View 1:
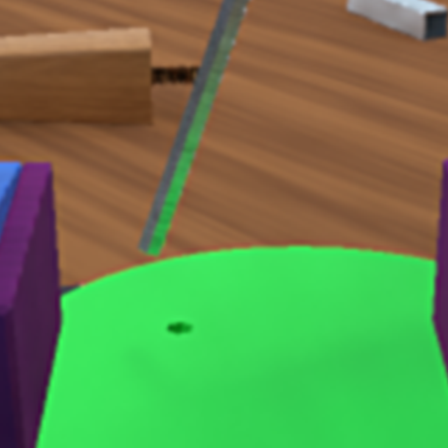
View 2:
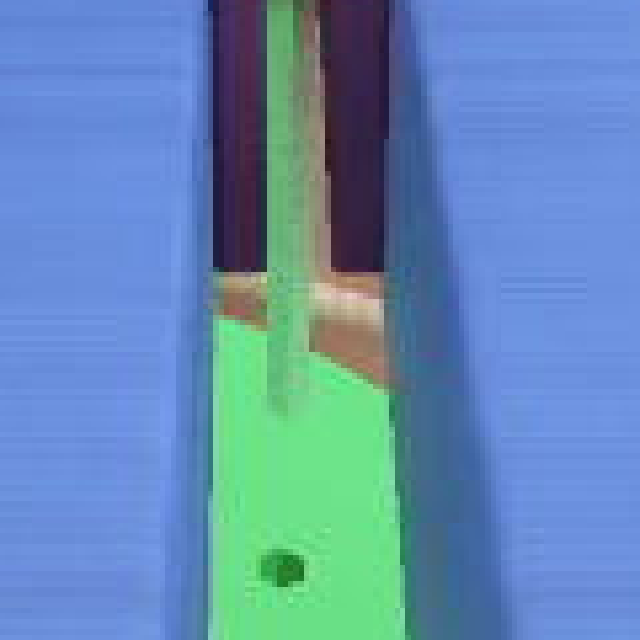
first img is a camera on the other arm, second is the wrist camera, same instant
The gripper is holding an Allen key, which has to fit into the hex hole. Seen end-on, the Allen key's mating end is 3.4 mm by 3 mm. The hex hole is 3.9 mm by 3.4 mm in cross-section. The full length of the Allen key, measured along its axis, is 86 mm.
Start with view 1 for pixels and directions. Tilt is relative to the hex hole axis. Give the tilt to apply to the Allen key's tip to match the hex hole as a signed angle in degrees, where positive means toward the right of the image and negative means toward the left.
+18.4°
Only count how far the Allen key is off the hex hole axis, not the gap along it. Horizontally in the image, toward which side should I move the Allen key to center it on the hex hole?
The right.
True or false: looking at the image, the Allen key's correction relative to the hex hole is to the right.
True
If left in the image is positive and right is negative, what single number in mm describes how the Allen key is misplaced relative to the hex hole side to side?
+4.0 mm
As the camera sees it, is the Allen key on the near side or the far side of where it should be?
the near side
